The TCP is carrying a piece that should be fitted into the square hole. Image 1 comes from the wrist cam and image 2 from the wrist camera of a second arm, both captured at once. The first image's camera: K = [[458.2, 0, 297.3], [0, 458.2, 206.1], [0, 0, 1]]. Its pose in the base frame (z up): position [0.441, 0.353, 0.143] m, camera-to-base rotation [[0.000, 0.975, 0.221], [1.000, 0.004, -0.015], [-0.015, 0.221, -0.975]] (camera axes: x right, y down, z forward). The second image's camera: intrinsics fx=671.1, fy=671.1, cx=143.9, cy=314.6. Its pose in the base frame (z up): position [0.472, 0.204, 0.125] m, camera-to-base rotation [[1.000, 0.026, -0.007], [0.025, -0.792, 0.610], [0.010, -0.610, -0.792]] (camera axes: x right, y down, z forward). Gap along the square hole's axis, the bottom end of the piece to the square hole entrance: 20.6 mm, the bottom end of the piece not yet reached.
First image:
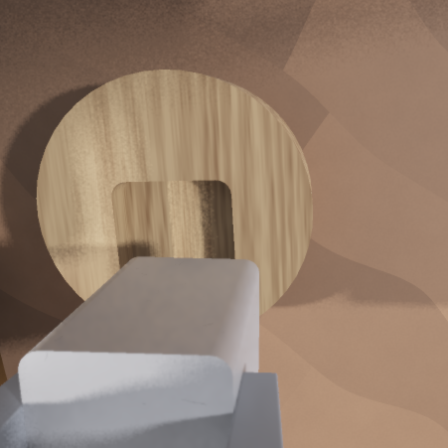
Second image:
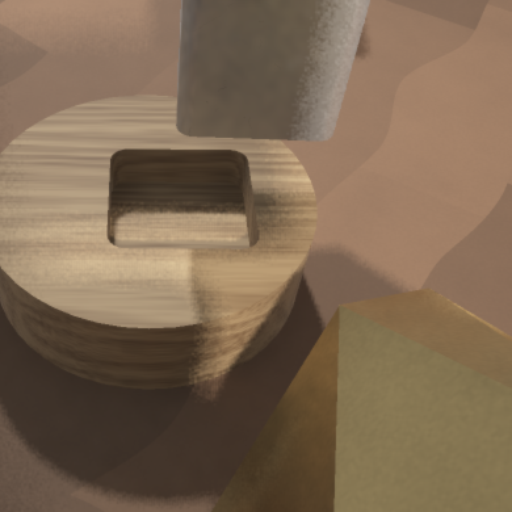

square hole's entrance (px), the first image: (175, 239)
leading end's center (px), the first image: (194, 319)
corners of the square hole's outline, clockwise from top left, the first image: (109, 182), (230, 179), (237, 293), (123, 295)
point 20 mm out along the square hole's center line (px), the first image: (151, 264)
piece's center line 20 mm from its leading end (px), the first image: (170, 366)
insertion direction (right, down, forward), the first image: [0.02, -0.22, 0.98]
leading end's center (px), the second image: (251, 92)
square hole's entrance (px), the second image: (181, 195)
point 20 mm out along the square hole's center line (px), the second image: (186, 121)
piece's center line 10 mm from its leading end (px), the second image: (258, 48)
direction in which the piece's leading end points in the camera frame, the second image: [-0.01, 0.61, 0.79]
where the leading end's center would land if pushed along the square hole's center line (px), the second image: (239, 169)
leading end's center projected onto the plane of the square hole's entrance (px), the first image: (211, 286)
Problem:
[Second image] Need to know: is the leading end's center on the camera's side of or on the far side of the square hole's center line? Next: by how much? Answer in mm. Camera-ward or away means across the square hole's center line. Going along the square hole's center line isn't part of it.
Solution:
10.9 mm to the far side
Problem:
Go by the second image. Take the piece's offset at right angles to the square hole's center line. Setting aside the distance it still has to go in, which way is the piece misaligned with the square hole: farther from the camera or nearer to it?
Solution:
Farther
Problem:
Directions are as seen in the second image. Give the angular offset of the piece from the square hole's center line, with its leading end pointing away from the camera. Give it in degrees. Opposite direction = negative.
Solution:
0
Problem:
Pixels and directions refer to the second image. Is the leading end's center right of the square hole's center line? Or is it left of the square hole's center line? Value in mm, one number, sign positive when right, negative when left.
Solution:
12.6
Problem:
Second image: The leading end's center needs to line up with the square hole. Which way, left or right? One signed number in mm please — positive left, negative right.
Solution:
12.6
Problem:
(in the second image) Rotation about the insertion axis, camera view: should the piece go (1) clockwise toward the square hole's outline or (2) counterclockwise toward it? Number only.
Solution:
2
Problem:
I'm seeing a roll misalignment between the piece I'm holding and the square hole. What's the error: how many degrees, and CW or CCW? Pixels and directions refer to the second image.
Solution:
3° CW
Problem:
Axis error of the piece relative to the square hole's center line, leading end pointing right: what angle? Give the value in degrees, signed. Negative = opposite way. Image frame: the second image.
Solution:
0
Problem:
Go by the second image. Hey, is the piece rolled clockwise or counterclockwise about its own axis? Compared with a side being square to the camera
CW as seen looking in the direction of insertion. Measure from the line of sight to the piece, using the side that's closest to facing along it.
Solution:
counterclockwise
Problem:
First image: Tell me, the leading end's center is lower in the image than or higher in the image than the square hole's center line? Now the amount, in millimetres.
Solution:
13.7 mm lower
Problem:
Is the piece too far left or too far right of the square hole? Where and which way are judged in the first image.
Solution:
right
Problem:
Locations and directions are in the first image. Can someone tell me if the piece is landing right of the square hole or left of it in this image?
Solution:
It's landing right of it.
